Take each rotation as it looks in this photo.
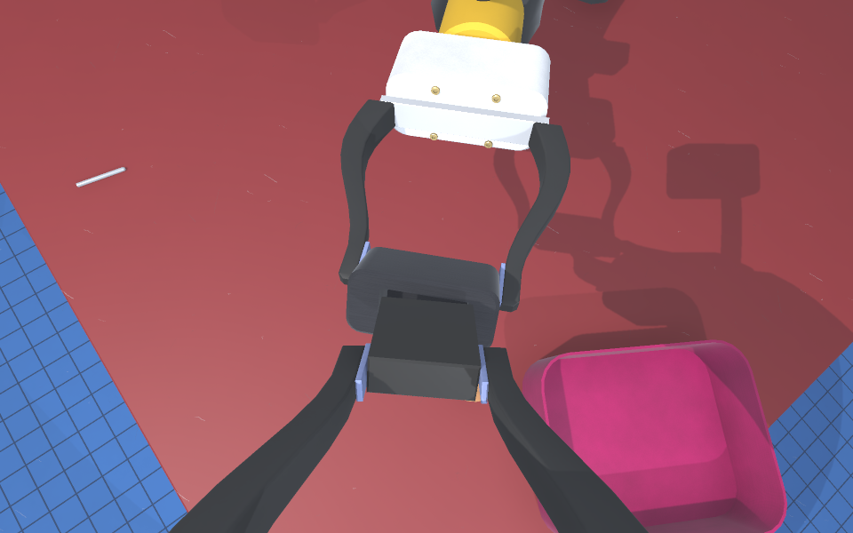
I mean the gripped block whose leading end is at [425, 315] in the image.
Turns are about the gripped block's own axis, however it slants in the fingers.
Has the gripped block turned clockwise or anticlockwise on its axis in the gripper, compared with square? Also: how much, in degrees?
Clockwise, 5.3°
